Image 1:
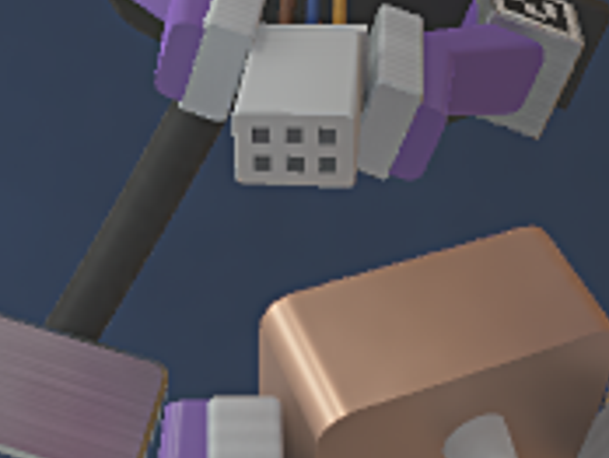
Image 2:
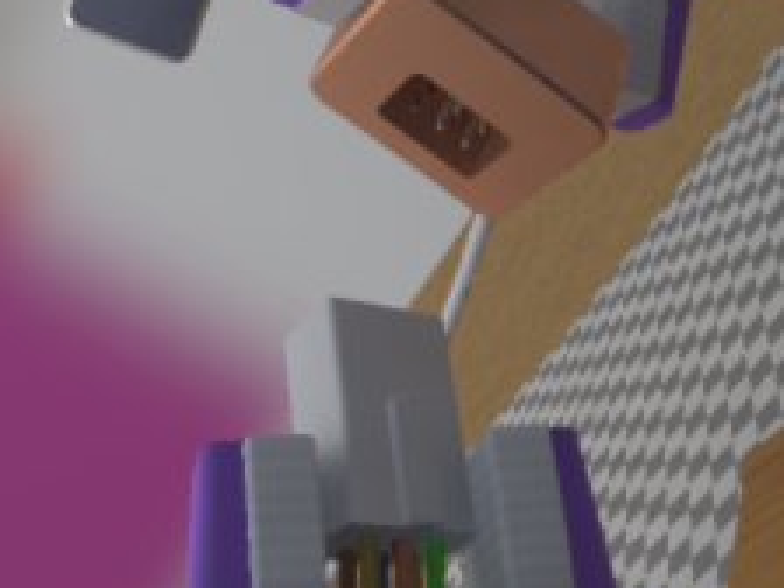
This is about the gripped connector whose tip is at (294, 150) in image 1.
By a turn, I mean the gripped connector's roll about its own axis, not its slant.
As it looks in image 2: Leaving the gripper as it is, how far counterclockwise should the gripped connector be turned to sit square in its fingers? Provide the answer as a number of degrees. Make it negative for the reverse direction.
20
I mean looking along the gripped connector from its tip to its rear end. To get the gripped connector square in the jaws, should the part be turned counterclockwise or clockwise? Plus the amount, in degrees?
20° clockwise
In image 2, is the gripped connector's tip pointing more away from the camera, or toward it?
Away
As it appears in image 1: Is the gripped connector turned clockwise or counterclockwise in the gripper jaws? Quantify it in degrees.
20° counterclockwise
